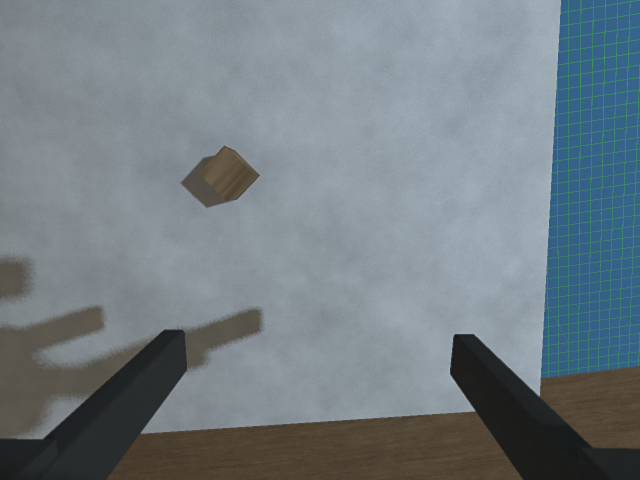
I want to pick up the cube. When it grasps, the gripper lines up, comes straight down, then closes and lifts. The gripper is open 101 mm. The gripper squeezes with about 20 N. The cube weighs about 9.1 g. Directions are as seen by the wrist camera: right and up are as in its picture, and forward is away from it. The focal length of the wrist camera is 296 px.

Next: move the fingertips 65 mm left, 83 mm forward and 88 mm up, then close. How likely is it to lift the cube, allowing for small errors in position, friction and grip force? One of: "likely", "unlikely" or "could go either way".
likely
